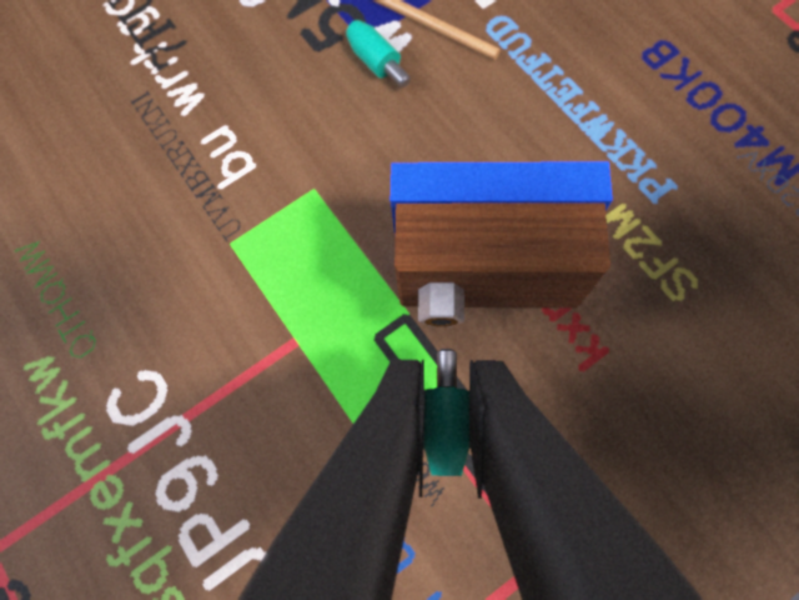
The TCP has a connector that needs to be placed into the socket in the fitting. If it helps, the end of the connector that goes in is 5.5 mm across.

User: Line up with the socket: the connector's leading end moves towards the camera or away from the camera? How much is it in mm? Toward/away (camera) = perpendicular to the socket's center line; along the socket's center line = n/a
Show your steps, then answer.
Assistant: Tip at (446, 350), socket at (441, 322)
Gap along the axis ≈ 7.5 mm
Pushed straight in, it lands at (446, 323)
Its miss has a component of 1.2 px away from the camera
Scale that way ≈ 1.01 px/mm
Offset = 1.2 / 1.01 = 1.2 mm
Answer: towards, 1.2 mm

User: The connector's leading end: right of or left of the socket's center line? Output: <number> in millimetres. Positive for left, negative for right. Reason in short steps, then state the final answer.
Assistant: Tip at (446, 350), socket at (441, 322)
Gap along the axis ≈ 7.5 mm
Pushed straight in, it lands at (446, 323)
Its miss has a component of 5.5 px right
Scale that way ≈ 3.65 px/mm
Offset = 5.5 / 3.65 = 1.5 mm
Answer: -1.5

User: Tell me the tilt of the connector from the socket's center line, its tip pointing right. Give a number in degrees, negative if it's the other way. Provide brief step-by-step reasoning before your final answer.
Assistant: Tip at (446, 350)
30 mm back along its center line: (446, 464)
If it were straight, that would be at (447, 464)
The difference has a component of 0.5 px left
At about 3.9 px/mm, that's 0.5 / 3.9 = 0.1 mm
Its rear end leans asin(0.1 / 30) = 0° that way
Answer: 0

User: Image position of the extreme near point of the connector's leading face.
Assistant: (446, 348)

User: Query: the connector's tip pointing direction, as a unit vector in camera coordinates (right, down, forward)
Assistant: [0.03, -0.96, 0.27]
